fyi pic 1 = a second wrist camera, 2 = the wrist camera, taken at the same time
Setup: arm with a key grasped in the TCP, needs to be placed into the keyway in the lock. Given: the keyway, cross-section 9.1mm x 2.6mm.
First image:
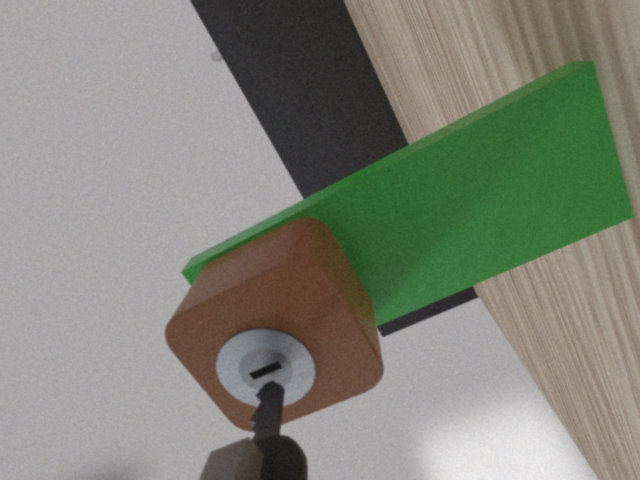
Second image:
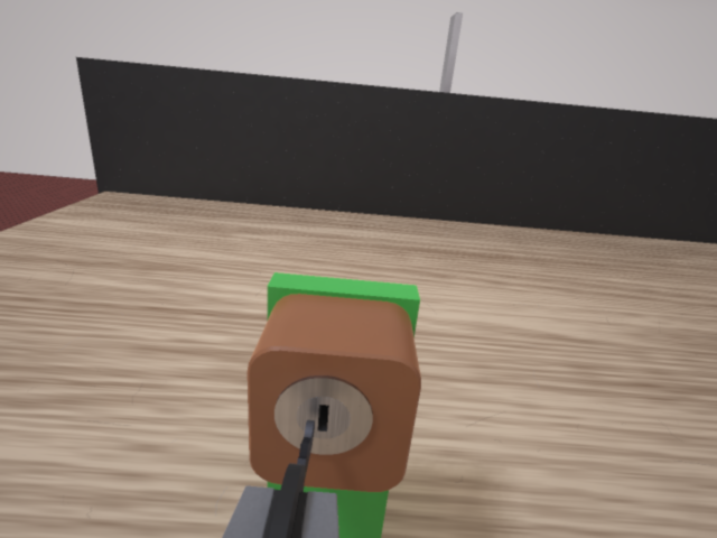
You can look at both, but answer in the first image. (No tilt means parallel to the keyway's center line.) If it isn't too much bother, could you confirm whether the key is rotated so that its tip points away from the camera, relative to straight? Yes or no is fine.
No

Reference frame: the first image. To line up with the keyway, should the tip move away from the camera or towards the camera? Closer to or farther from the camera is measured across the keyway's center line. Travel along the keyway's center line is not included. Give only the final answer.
towards

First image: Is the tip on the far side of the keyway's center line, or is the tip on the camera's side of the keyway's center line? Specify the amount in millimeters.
far side, 2.1 mm

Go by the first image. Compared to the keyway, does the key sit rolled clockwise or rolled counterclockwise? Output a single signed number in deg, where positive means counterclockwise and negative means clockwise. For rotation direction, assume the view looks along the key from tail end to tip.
0

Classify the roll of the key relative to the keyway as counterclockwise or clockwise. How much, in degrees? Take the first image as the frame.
0 degrees
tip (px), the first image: (270,384)
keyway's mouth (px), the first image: (265,370)
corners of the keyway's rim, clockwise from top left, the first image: (248,373), (278,360), (283,367), (253,380)
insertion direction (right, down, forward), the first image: [0.02, -0.39, 0.92]
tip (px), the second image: (311,424)
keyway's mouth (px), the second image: (323,418)
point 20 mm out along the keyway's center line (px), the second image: (313,484)
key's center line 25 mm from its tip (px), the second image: (290,514)
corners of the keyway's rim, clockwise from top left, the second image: (319,404), (329,405), (327,431), (317,430)
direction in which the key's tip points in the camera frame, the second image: [0.06, -0.39, 0.92]
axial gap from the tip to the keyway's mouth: 2.3 mm
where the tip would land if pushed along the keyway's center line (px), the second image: (312,417)
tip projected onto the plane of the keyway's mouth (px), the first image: (271,378)
